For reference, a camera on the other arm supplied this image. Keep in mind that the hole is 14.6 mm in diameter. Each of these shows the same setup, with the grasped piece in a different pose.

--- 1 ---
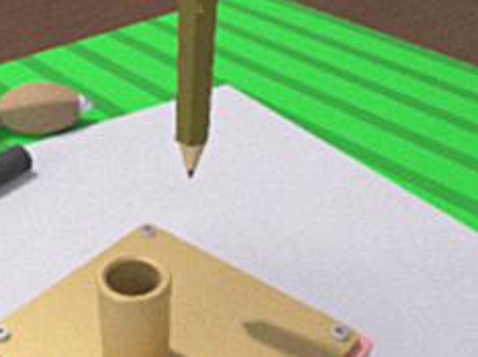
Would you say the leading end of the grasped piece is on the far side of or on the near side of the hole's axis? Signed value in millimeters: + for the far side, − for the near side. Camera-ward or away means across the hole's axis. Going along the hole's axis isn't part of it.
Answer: 27.9

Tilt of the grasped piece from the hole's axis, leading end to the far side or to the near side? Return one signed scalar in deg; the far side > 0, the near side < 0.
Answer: 0

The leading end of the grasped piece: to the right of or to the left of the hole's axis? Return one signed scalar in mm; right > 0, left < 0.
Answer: 15.2

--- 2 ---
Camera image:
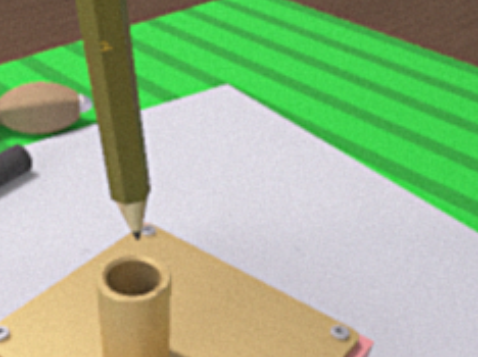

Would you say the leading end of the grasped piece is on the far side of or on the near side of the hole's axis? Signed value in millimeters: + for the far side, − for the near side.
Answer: -2.9

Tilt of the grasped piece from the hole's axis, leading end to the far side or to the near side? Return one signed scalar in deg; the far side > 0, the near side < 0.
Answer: -6

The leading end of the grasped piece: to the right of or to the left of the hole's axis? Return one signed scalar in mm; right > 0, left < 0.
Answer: 1.4

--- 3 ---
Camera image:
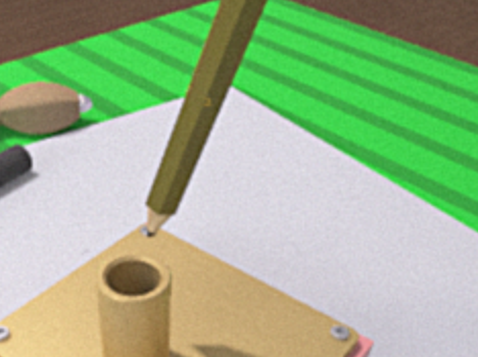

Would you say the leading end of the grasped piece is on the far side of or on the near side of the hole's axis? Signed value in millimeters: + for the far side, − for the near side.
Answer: 15.3

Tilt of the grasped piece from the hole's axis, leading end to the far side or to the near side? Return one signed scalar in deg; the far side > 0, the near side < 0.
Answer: 6

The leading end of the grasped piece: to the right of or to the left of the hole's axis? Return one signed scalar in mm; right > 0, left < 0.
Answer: 4.4

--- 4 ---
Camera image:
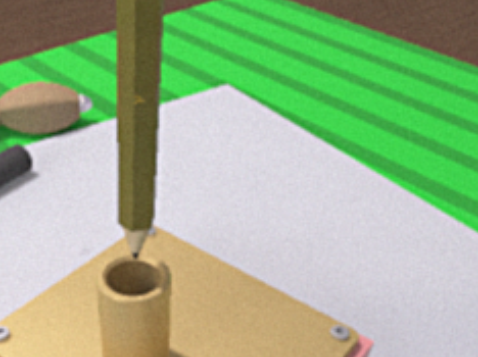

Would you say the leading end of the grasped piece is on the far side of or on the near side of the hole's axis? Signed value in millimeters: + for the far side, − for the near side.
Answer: 4.4

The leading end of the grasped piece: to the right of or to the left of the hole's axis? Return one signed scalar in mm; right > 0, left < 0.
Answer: 0.7

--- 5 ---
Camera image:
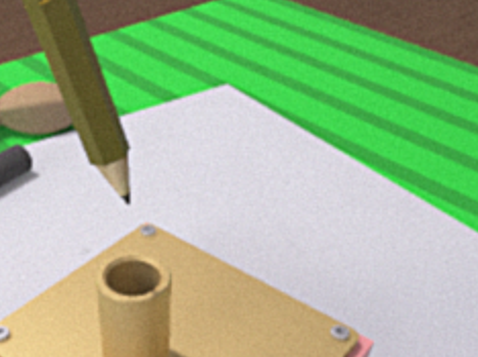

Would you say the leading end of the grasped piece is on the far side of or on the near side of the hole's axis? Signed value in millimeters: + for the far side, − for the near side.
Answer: -1.6

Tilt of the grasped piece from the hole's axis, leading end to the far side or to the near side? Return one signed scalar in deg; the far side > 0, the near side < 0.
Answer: -9

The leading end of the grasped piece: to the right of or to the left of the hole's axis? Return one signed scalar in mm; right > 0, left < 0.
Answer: -0.6
